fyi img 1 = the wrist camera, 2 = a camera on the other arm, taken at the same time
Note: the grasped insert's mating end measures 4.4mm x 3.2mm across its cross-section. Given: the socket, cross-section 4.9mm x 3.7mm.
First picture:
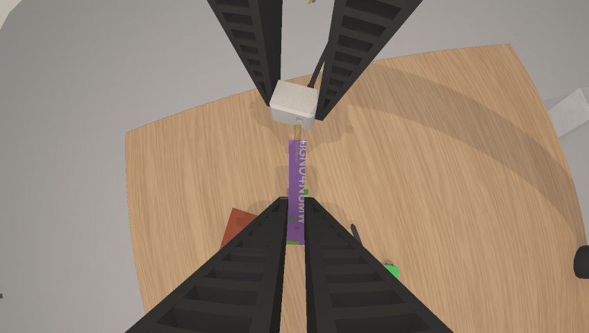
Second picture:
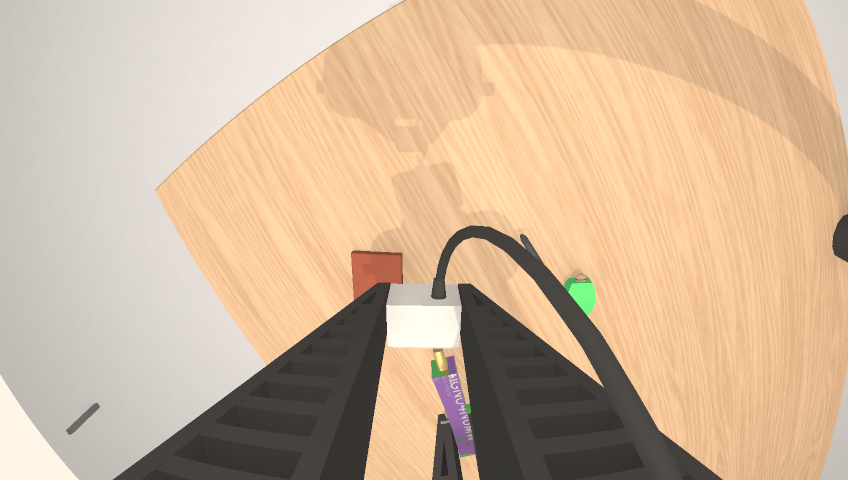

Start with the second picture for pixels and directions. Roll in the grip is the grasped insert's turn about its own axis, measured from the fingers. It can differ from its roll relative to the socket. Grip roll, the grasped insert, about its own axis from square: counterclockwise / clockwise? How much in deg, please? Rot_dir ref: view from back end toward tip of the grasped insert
Unclear from this view: somewhere between 30.0° clockwise and 6.0° counterclockwise. A closer look or another angle would help.

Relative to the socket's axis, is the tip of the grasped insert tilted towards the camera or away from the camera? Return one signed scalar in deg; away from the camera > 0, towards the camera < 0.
-7.5

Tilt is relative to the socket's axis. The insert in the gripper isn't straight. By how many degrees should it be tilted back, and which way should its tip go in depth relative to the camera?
7.5°, tip away from the camera

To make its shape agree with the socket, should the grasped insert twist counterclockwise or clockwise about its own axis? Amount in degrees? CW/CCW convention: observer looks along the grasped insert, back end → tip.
Unclear from this view: somewhere between 22.0° clockwise and 14.0° counterclockwise. A closer look or another angle would help.

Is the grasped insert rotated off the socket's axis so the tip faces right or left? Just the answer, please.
left

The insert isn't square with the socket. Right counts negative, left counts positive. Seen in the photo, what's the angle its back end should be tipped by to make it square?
15.0°

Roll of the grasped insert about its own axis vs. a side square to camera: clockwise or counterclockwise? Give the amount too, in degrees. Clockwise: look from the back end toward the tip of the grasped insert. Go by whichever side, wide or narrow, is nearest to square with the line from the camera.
Can't tell exactly from this view: somewhere between 11.0° clockwise and 24.0° counterclockwise. I'd look again from closer, or from another side.

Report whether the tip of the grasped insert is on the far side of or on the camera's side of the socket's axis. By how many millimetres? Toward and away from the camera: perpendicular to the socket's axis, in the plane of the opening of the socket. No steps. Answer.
0.1 mm to the camera's side

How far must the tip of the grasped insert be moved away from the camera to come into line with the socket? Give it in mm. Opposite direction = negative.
0.1

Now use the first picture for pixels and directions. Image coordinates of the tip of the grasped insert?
(297,125)

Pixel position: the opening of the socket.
(299,120)

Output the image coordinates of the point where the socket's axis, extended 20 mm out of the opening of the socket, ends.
(288,156)

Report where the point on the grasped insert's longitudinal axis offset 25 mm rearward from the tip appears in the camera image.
(296,175)

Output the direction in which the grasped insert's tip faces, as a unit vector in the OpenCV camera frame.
[0.02, -0.99, 0.16]

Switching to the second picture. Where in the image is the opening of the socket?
(437,339)

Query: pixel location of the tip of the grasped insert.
(437,348)

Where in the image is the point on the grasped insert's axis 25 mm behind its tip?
(453,397)

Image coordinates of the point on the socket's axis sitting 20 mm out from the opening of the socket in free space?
(436,387)

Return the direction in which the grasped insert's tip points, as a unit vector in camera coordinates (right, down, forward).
[-0.26, -0.89, -0.37]

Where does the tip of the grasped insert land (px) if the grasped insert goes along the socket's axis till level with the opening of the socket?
(437,340)

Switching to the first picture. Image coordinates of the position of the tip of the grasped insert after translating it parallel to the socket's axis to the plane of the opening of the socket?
(299,120)

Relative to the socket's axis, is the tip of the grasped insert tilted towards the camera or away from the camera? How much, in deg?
5.2° towards
